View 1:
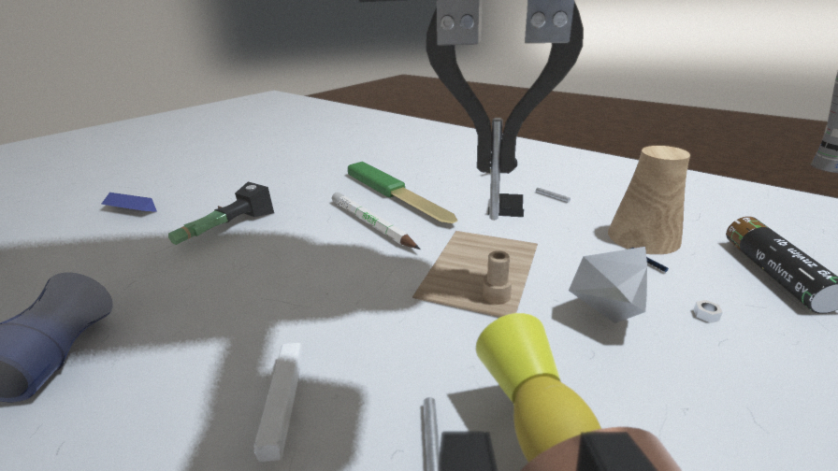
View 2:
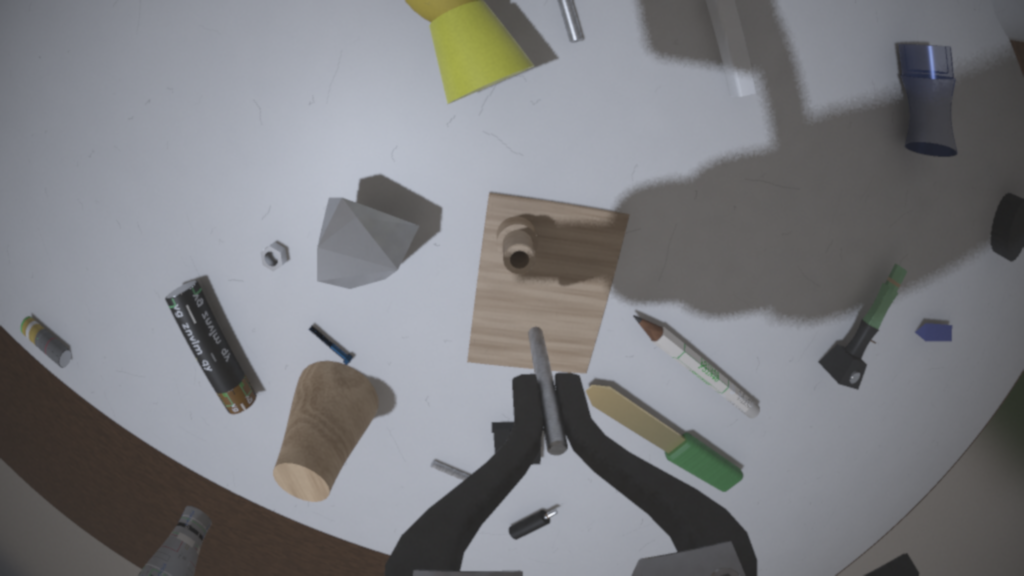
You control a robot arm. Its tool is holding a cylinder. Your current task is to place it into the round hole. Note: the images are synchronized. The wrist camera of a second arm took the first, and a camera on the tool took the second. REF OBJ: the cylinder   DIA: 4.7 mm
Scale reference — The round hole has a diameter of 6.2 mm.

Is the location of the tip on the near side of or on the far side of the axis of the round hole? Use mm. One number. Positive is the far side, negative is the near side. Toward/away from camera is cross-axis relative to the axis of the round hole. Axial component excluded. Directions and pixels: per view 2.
22

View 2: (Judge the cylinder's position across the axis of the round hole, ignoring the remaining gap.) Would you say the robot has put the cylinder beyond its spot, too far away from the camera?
Yes

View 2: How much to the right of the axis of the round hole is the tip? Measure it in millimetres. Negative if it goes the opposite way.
1

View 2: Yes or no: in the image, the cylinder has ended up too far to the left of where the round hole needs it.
No

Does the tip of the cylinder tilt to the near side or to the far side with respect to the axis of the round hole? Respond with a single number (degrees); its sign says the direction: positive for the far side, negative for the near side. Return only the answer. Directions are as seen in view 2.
2

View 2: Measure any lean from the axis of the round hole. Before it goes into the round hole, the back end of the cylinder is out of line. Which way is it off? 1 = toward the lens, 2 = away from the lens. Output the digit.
1

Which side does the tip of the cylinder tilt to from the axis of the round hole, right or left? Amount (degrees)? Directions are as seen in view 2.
left, 1 degree
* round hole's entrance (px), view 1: (499, 255)
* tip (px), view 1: (493, 218)
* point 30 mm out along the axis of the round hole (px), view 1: (502, 199)
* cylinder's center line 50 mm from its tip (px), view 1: (497, 123)
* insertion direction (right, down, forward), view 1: [0.04, 0.87, 0.50]
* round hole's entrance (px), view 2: (519, 259)
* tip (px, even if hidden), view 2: (535, 332)
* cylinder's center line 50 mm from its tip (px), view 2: (556, 443)
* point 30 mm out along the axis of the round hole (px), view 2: (525, 304)
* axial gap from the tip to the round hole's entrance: 9 mm
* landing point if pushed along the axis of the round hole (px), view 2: (533, 318)
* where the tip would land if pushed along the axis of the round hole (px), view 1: (493, 233)

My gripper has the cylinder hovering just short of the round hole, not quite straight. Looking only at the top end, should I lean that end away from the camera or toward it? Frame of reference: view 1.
Away from the camera.

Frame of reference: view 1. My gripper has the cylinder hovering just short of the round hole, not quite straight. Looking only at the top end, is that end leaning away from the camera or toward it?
Toward the camera.

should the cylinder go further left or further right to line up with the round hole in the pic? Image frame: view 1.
further right
